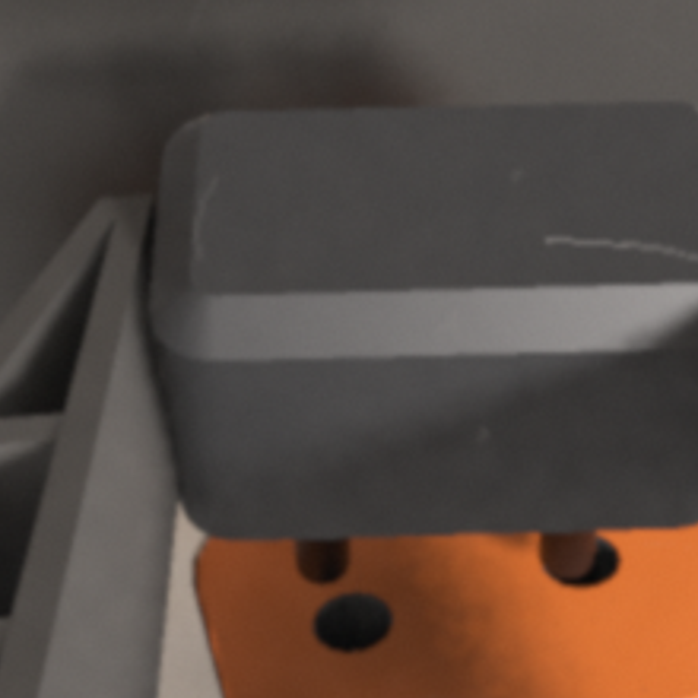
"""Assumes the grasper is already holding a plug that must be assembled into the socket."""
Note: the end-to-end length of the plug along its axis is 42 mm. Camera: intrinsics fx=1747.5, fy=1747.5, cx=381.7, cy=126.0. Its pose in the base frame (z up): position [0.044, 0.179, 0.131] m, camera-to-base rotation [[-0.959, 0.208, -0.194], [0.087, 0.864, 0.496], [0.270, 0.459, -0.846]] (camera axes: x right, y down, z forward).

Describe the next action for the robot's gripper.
Swing the plug's tail end 4.0° left and 15.1° away from the camera, pivoting on its tip. Roll it 15.0° counterclockwise, as seen from its tail end. Shift the plug 1.7 mm right. Then slide it straight in.
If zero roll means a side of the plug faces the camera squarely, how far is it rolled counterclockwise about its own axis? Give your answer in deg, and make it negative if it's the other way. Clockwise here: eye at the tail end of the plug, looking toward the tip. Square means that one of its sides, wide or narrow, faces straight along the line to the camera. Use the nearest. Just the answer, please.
+4.5
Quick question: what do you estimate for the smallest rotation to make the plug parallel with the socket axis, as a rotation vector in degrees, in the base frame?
[16, 0, 0]
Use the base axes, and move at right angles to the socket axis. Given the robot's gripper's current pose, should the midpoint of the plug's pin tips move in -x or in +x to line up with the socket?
-x
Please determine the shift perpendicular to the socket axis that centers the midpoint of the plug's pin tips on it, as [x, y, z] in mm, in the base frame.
[-1.5, 0.0, 0.9]
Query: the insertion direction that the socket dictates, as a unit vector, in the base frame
[0.00, 1.00, 0.00]
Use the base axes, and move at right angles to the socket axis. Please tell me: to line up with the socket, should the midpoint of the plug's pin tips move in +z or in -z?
+z
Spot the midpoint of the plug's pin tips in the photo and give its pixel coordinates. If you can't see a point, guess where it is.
(444, 560)
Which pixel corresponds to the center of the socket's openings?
(468, 590)
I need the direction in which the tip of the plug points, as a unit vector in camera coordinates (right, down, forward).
[0.01, 0.71, 0.71]
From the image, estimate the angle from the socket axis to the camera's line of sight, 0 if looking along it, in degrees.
45.2°
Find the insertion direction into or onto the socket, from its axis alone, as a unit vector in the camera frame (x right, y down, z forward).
[0.09, 0.86, 0.50]
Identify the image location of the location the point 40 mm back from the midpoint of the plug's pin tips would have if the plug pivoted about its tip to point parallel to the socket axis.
(402, 118)
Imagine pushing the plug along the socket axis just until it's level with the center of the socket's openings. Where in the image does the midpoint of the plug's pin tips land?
(446, 587)
